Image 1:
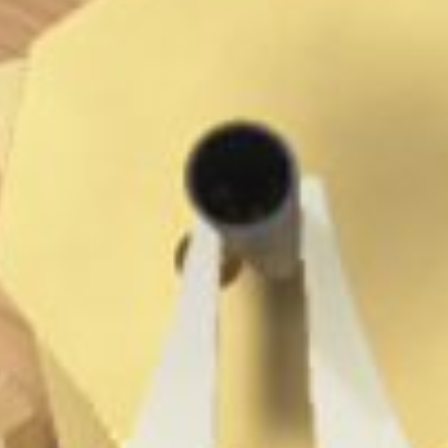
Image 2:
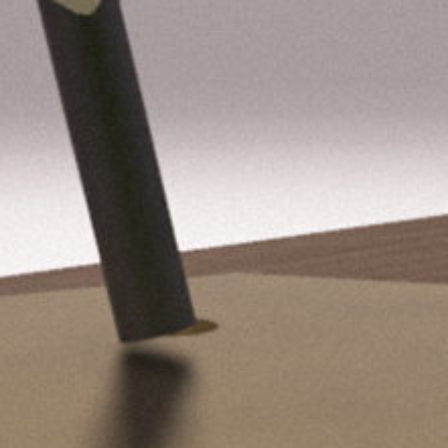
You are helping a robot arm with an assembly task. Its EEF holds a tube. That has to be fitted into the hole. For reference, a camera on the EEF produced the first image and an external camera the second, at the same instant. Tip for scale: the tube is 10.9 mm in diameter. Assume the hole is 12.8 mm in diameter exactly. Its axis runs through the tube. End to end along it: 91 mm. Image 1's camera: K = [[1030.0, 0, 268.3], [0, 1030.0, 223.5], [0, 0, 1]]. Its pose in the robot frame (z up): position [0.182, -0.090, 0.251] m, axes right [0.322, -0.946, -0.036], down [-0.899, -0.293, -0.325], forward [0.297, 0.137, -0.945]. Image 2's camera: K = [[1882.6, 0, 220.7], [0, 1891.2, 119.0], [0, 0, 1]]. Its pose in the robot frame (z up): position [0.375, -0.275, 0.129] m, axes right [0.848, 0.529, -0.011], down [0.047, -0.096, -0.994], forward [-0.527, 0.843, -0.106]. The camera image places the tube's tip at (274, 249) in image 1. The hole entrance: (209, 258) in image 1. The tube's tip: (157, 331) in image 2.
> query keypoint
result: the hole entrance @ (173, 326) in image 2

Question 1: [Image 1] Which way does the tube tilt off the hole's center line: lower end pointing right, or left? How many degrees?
3° right

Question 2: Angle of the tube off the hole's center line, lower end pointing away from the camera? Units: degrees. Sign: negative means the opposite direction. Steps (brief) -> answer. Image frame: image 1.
If it were straight, the tube would be seen about 18° from end-on
It's seen about 5° from end-on
Its top leans 18 - 5 = 13° towards the camera, so its lower end points away from the camera
Answer: 13
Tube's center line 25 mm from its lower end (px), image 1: (268, 237)
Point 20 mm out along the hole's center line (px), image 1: (198, 222)
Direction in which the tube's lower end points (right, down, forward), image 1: [0.04, 0.10, 0.99]
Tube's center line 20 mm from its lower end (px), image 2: (123, 188)
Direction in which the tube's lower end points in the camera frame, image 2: [0.23, 0.97, 0.05]
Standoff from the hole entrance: 1.9 mm
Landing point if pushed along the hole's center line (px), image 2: (158, 345)
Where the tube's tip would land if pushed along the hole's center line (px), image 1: (274, 252)

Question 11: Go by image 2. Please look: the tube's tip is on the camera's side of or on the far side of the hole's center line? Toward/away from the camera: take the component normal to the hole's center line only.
Camera's side

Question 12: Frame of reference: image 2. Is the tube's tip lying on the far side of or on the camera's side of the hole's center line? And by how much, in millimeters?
11.7 mm to the camera's side
